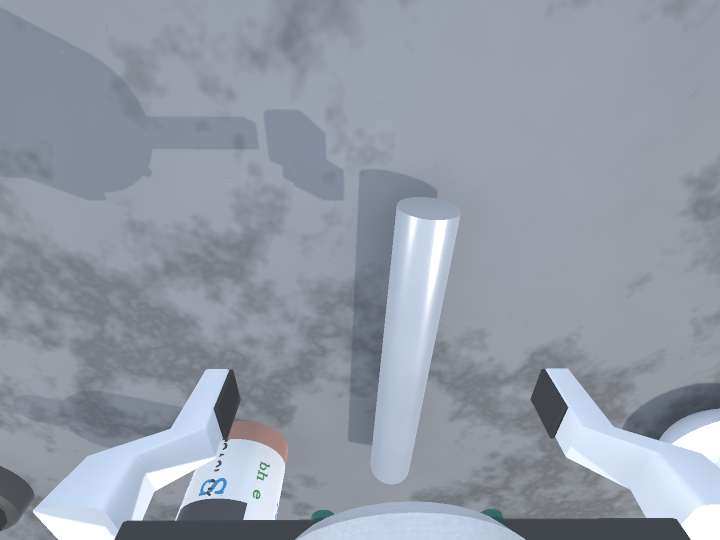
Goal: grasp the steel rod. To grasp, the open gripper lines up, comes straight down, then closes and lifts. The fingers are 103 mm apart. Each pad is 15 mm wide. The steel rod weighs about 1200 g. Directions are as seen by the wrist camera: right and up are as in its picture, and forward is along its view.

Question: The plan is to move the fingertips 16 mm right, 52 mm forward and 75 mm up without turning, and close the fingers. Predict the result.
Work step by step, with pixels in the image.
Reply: Open fingertips: (306, 198) and (515, 198)
Their height above the table: 7 mm
Way in: clear.
The fingers overlap it by 23 mm from their tips.
Width at the pads: 29 mm
Once gripped, the pads press on it head-on.
Weight: about 1200 g
Center of mass: (404, 367), 104 mm horizontally from the middle of where it's gripped
That's more twist than the pads can resist.
Answer: It swings in the fingers, since they grip too far from its center of mass.

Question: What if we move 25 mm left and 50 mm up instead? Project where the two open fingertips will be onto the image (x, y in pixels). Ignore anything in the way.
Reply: (163, 238) and (462, 238)

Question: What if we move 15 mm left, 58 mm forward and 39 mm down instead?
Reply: (247, 424) and (449, 423)
